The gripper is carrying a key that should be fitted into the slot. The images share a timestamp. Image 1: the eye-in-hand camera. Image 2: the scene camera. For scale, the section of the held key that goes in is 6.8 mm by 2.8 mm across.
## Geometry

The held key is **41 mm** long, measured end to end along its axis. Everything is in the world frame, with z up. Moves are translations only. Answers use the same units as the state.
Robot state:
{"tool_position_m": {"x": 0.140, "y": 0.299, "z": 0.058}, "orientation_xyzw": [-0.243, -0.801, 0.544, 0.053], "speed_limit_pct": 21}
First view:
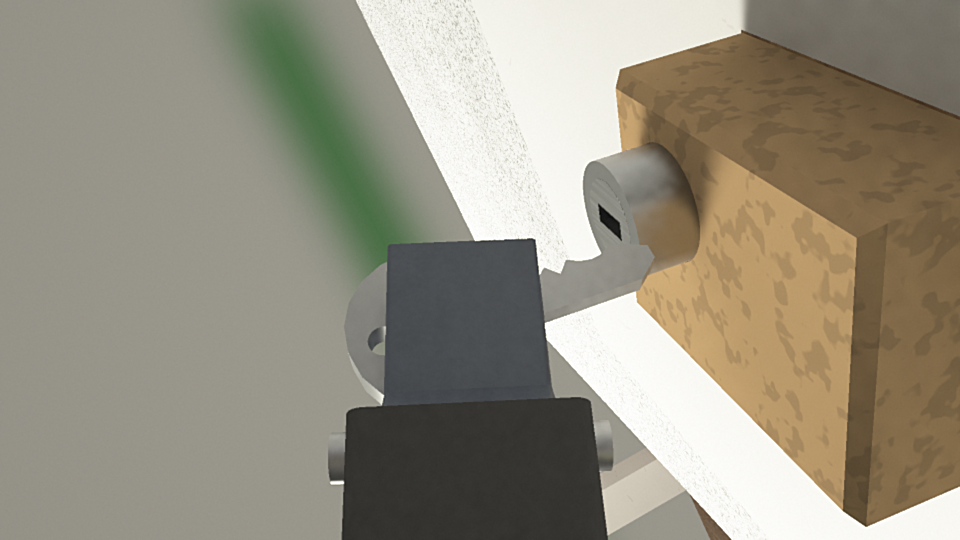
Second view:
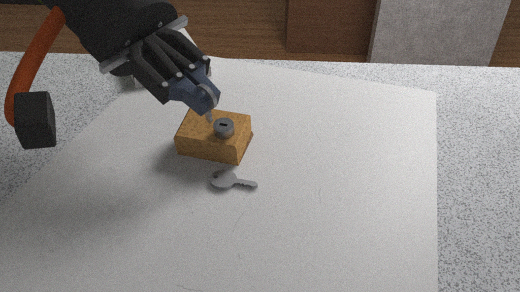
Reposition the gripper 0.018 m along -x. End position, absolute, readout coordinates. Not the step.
{"x": 0.122, "y": 0.299, "z": 0.058}
